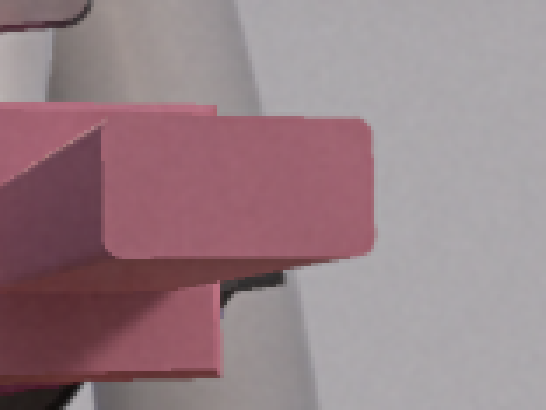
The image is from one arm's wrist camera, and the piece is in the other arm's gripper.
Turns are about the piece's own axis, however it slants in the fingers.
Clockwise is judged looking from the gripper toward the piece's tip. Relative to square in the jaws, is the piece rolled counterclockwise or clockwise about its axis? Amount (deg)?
Counterclockwise, 7 degrees

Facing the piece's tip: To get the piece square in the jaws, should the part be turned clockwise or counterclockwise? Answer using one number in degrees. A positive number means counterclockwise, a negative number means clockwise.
7
